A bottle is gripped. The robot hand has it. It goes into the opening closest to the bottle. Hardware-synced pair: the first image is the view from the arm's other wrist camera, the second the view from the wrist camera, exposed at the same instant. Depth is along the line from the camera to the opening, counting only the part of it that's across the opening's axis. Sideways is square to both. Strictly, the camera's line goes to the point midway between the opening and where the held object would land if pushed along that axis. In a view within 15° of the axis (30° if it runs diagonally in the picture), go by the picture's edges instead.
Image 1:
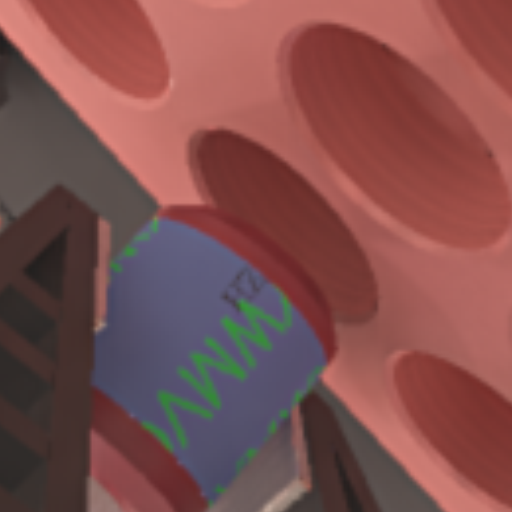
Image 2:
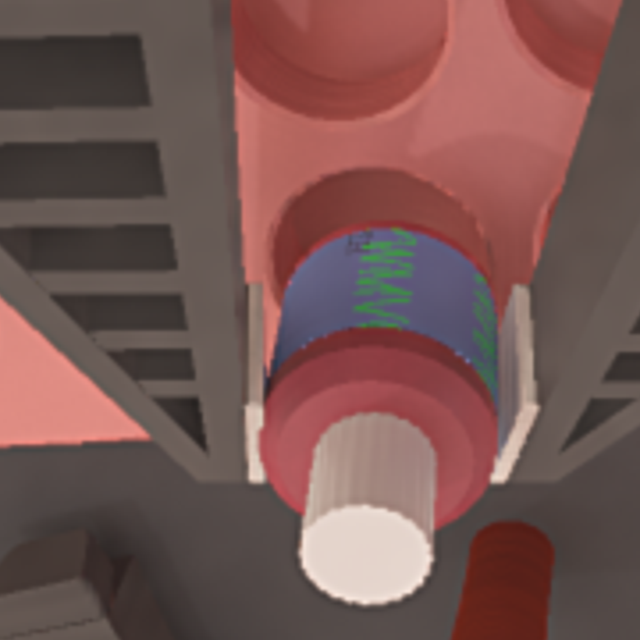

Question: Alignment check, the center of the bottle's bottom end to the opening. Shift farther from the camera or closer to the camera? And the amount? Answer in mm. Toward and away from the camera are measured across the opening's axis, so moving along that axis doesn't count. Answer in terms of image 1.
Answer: closer, 1.8 mm
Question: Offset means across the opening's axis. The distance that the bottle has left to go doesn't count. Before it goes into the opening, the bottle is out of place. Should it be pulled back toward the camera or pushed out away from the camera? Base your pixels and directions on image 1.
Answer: Pulled back
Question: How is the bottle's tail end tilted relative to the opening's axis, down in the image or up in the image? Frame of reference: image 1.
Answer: down
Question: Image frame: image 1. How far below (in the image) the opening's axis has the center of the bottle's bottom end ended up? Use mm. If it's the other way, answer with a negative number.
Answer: 1.4
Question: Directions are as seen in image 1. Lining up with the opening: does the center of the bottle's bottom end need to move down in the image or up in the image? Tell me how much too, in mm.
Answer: up, 1.4 mm
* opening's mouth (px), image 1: (280, 228)
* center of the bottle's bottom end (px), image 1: (259, 269)
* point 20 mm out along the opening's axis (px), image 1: (124, 374)
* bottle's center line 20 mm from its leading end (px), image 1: (117, 433)
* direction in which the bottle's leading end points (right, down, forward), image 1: [0.64, -0.65, 0.41]
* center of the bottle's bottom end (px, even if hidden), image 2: (391, 302)
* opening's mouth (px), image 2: (379, 270)
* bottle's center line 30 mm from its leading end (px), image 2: (371, 497)
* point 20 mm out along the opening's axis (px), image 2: (343, 383)
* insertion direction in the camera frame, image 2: [0.21, -0.62, 0.76]
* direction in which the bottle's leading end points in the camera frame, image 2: [0.11, -0.64, 0.76]
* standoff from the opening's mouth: 3.5 mm
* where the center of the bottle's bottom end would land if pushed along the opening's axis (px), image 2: (396, 284)
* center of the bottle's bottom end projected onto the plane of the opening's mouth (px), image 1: (285, 244)
